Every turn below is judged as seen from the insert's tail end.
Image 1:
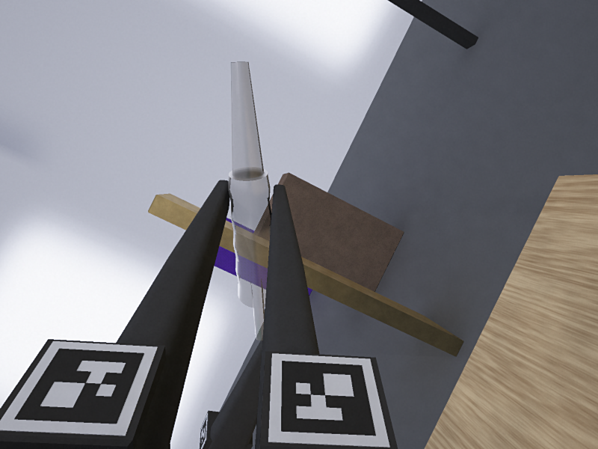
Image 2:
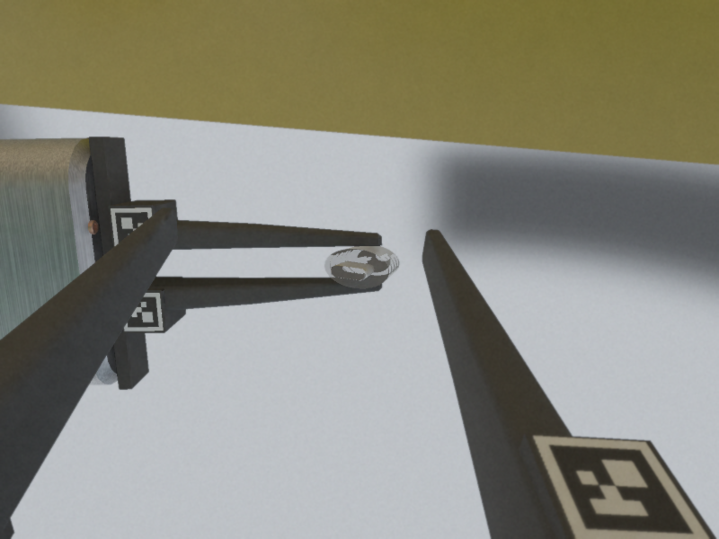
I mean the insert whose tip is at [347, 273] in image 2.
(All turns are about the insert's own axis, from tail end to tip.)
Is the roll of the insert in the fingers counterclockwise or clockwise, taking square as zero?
Counterclockwise
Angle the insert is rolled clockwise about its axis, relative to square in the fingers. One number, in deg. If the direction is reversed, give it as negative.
-7.1
